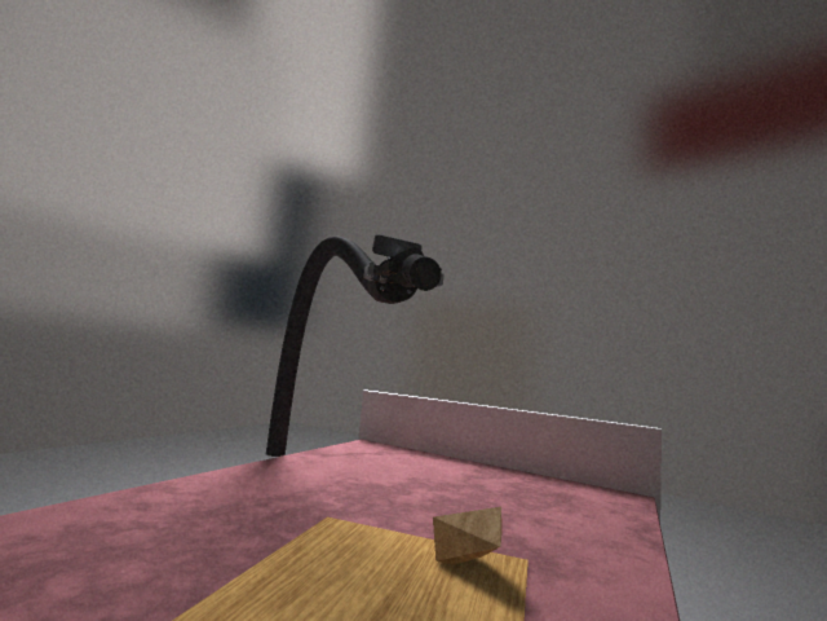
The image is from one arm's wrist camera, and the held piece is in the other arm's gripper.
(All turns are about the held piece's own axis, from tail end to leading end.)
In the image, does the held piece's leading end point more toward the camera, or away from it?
toward
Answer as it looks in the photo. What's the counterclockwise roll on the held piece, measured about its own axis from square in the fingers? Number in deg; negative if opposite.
31
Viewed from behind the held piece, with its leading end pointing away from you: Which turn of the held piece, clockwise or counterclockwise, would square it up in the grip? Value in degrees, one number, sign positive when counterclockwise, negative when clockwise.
31
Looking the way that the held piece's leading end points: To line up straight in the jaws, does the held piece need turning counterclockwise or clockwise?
counterclockwise
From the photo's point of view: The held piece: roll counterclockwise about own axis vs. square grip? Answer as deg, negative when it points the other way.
31
